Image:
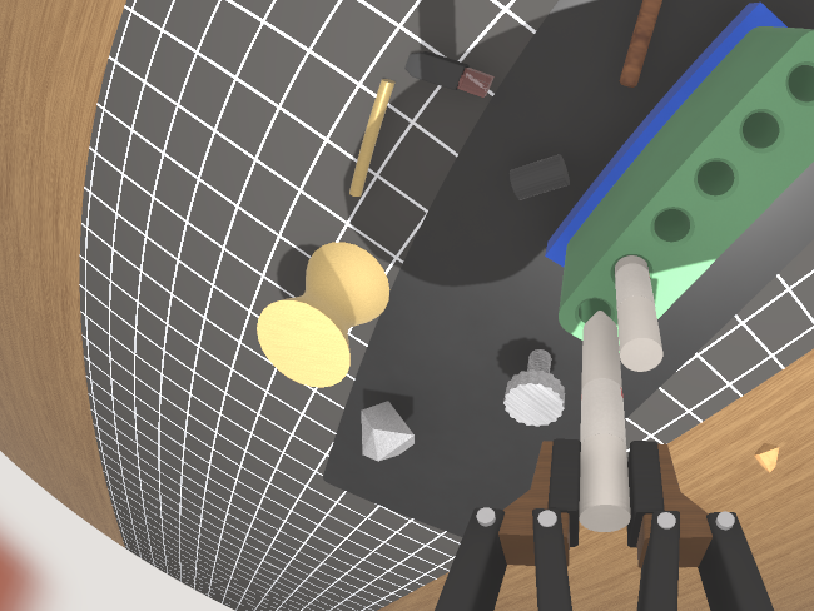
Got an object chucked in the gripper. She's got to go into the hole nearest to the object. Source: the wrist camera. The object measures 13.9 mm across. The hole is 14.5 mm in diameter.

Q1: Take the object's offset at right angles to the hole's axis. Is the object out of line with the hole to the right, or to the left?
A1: right

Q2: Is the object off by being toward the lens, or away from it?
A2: Toward the lens, 4.7 mm.
